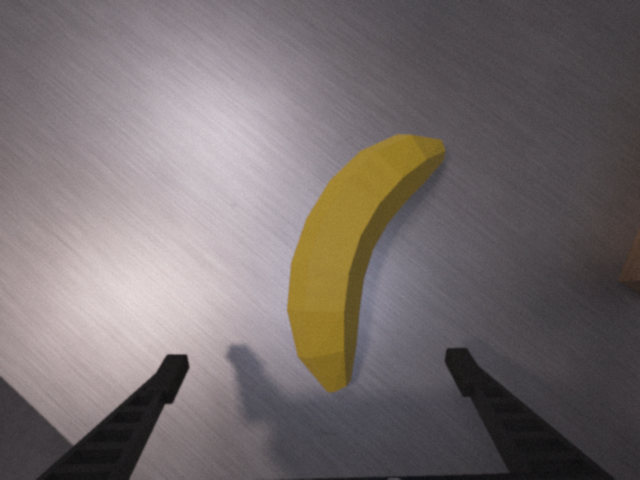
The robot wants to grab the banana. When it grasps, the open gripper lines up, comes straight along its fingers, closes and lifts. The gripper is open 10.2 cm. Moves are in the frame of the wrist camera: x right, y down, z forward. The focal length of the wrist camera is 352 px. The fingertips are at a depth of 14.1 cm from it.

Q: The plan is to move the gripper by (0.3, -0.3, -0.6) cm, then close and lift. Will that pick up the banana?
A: No.

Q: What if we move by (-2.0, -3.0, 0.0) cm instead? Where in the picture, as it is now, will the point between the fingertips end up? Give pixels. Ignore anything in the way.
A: (267, 281)

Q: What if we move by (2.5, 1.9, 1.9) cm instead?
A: (372, 386)

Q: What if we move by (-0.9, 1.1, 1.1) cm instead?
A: (297, 373)

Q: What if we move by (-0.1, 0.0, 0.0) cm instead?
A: (315, 357)

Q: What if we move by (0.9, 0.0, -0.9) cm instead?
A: (340, 365)
